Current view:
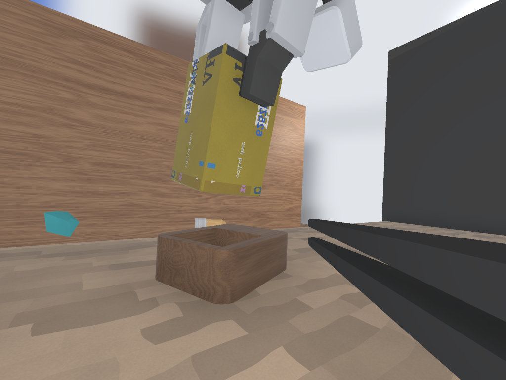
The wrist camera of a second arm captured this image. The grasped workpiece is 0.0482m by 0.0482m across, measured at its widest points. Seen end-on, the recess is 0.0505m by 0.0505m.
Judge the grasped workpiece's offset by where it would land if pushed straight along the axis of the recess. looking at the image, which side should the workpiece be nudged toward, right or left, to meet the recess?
right

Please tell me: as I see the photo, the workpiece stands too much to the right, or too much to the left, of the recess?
Too much to the left

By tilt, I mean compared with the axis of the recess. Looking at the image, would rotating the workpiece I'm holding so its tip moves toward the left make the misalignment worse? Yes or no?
Yes

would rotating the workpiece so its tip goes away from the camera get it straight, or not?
no

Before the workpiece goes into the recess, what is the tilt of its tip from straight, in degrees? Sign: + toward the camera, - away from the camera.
-7°
